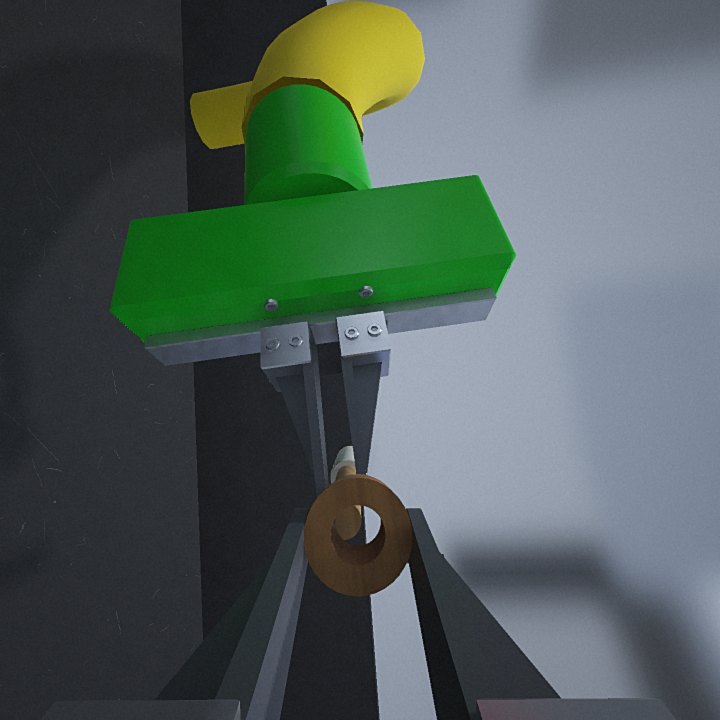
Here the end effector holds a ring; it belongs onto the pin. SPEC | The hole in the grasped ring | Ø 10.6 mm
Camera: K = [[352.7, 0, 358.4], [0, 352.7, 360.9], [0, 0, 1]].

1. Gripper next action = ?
Tilt the ring's rear end 8 degrees to the far side, pivoting on its leading end. Move the ring 3.7 mm left and 3.1 mm to the far side. Then guide it straight on.
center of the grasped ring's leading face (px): (358, 520)
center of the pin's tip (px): (342, 520)
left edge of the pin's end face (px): (324, 519)
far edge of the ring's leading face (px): (355, 570)
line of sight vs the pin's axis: 17 degrees
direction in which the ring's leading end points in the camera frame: [0.00, 0.26, 0.97]
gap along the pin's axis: 9.6 mm
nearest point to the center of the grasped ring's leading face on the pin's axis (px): (341, 533)
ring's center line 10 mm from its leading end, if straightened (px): (358, 536)
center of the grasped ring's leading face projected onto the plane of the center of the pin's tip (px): (357, 509)
